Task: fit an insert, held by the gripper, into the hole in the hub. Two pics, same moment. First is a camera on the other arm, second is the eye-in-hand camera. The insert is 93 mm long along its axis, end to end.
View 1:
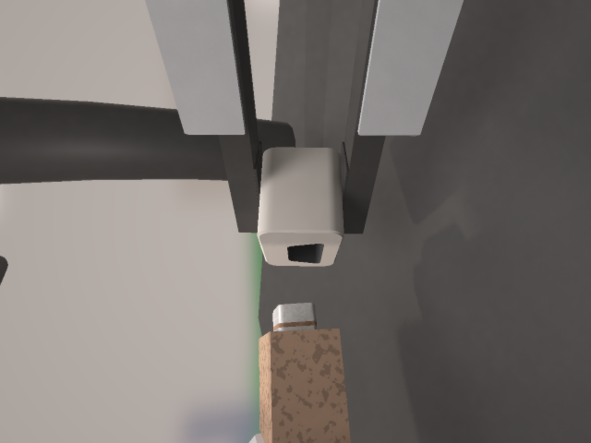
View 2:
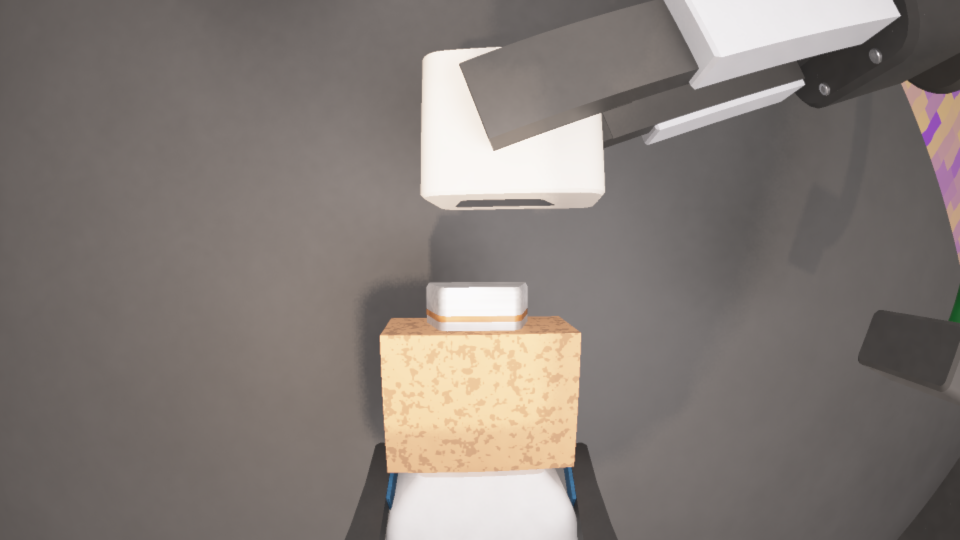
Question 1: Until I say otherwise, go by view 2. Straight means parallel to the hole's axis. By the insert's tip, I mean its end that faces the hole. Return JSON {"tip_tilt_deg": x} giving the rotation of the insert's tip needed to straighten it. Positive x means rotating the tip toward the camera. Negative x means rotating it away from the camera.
{"tip_tilt_deg": -4}
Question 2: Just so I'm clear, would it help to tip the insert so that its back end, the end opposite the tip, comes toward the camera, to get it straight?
Yes
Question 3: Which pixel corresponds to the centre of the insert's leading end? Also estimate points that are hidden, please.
(478, 284)
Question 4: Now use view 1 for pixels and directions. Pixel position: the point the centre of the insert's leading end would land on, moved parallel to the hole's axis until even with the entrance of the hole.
(292, 258)
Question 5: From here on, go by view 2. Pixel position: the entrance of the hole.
(503, 203)
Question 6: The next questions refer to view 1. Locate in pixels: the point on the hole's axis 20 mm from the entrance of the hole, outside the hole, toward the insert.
(304, 298)
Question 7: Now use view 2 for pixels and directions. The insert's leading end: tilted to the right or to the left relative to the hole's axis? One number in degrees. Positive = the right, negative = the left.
+1
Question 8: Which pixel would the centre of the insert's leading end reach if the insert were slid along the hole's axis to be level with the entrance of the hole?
(478, 200)
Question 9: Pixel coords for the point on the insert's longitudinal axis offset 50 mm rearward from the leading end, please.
(478, 451)
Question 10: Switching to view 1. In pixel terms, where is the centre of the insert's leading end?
(291, 307)
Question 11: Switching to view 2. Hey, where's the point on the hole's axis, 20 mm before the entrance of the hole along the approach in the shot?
(503, 272)
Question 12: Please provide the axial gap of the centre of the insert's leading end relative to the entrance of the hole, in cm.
2.32 cm
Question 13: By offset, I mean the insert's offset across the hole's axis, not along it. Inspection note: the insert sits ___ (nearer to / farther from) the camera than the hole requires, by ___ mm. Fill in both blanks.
Nearer to, 5.0 mm
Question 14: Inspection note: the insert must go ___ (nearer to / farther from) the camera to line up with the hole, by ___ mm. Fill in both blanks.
Farther from, 5.0 mm
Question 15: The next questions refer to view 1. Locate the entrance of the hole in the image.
(304, 254)
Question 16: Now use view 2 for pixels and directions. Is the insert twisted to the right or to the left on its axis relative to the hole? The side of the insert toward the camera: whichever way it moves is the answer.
Right
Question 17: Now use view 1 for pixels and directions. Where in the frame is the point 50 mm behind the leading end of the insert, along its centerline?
(297, 439)
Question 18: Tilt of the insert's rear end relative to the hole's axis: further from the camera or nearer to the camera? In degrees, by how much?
Further, 1 degree
